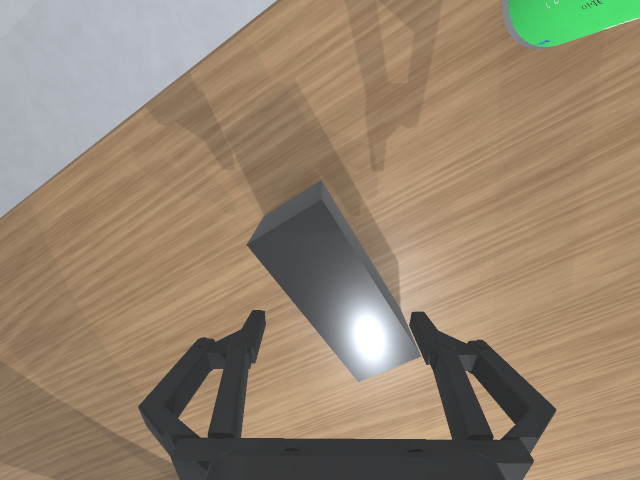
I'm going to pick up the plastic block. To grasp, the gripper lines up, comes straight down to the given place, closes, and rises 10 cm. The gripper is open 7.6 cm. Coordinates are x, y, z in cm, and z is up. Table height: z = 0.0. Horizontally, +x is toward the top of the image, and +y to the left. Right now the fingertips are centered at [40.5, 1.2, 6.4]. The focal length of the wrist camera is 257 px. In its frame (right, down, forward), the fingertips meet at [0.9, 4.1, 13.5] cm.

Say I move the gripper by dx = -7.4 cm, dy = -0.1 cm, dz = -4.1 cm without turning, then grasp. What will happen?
A finger catches its edge, and pushes it aside.

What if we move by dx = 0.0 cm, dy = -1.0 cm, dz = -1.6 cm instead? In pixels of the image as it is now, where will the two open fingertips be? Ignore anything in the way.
[288, 298] and [418, 299]

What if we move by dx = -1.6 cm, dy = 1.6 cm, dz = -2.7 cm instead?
[251, 308] and [369, 309]

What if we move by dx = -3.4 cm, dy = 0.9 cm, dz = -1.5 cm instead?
[260, 343] and [380, 344]

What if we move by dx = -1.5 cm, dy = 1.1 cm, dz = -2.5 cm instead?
[257, 309] and [376, 310]
